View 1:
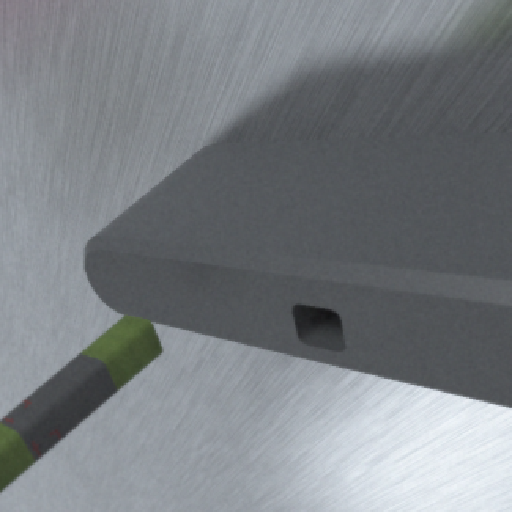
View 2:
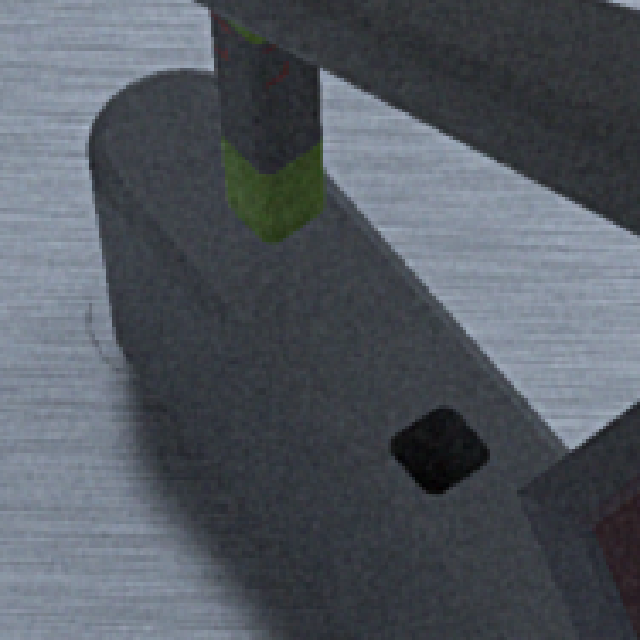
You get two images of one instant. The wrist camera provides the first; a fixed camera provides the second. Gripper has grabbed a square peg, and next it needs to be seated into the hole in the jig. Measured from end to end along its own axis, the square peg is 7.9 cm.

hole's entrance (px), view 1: (318, 327)
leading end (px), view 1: (144, 333)
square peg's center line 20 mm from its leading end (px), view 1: (65, 400)
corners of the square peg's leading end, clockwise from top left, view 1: (122, 313), (152, 318), (166, 354), (136, 346)
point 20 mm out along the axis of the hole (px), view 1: (232, 408)
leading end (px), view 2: (276, 204)
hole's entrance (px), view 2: (439, 450)
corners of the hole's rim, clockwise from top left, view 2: (381, 442), (447, 400), (497, 457), (431, 501)
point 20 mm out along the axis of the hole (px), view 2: (444, 346)
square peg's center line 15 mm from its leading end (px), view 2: (270, 113)
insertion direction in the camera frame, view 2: [-0.03, 0.43, 0.90]
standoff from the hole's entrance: 10.3 mm
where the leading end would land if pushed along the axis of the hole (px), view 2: (279, 260)
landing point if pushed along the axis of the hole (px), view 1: (182, 300)

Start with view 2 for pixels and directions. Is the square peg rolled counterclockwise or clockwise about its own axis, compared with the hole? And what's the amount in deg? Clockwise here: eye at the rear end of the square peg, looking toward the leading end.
counterclockwise, 3 deg

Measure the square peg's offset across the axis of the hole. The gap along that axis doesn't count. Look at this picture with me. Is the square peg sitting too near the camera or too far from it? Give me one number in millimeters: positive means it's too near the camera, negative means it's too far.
-22.2 mm

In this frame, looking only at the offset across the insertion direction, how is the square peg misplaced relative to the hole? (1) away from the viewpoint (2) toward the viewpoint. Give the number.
1

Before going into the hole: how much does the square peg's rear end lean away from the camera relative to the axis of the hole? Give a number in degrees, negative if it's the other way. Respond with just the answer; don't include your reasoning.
+1

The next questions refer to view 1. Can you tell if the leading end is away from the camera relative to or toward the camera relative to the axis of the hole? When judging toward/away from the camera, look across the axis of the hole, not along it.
away

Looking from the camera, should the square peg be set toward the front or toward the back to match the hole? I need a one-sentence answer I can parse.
It should be set toward the front.

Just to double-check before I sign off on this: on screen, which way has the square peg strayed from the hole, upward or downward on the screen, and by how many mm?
Upward, 18.8 mm

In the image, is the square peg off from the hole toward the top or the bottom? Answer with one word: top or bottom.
top
